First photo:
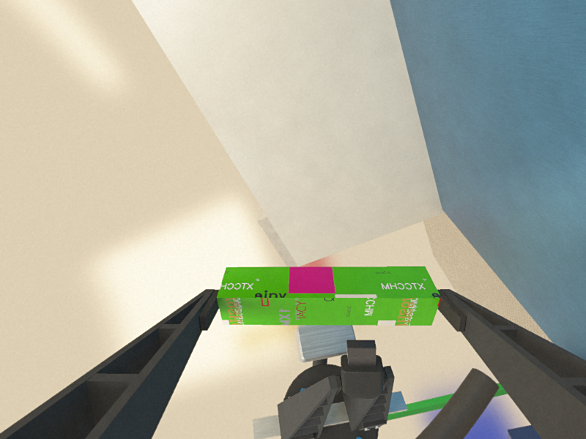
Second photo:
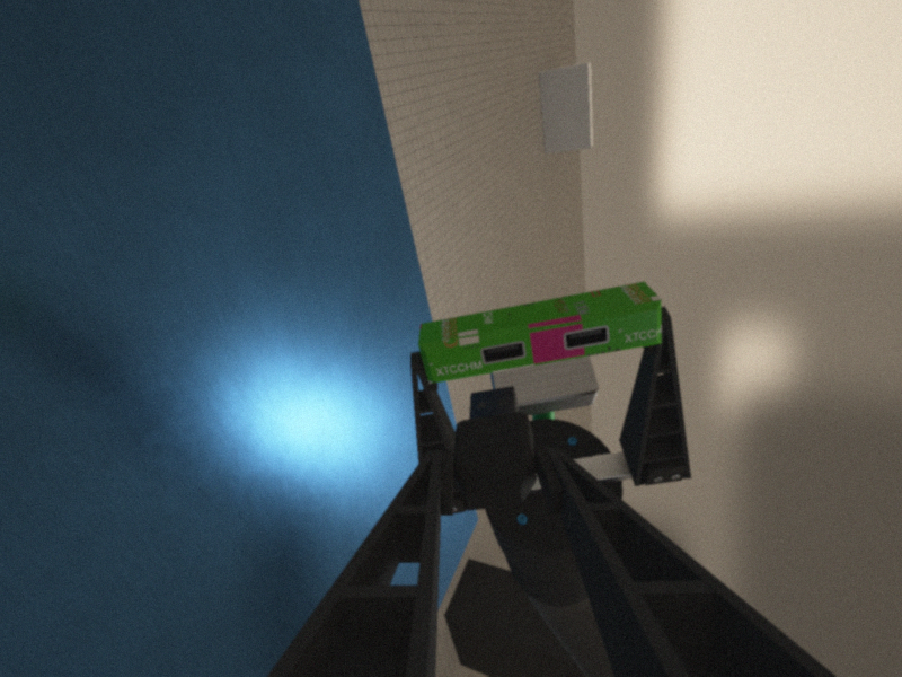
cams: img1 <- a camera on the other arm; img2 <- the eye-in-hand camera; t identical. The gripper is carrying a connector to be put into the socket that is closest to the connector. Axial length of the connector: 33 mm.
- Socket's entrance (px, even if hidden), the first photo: (354,311)
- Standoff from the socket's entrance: 22 mm
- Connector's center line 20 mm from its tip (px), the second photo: (494,453)
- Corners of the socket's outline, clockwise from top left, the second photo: (482,349), (522,342), (524,355), (485,362)
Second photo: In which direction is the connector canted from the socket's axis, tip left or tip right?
Right
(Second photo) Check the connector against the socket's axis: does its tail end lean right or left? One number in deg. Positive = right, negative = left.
-5
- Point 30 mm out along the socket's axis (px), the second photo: (515,413)
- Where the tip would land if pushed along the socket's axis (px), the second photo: (488,353)
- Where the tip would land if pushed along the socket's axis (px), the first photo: (366,309)
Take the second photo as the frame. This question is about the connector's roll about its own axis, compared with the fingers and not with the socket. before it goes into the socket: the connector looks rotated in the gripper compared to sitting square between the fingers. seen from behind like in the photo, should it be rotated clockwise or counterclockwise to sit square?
clockwise
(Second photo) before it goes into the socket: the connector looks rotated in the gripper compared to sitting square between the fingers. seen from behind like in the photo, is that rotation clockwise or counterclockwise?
counterclockwise
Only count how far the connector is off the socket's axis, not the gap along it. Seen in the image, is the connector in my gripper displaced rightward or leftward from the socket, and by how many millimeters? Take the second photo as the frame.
Leftward, 5 mm
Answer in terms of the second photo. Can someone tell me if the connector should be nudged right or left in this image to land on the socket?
It should be nudged right.
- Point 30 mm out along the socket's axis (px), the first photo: (348,357)
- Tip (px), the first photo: (361,343)
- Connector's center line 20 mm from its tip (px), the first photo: (361,374)
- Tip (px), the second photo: (493,394)
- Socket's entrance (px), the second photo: (503,352)
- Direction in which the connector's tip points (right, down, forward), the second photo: [0.07, -0.59, 0.80]
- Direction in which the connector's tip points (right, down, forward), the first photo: [-0.11, -0.89, -0.45]
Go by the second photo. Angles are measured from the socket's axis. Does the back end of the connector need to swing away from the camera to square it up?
No
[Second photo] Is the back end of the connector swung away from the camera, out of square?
Yes
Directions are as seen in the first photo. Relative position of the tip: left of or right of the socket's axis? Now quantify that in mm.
Right, 4 mm
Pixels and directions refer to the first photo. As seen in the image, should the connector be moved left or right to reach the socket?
Left
